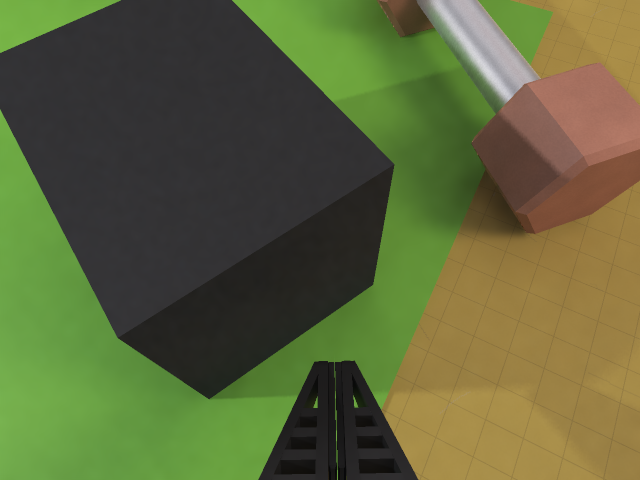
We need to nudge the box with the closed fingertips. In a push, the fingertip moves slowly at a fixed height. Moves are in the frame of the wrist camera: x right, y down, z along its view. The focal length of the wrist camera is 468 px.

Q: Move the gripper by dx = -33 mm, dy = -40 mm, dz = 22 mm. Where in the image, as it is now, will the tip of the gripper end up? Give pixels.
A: [238, 238]

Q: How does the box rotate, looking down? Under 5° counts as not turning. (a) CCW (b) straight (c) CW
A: b
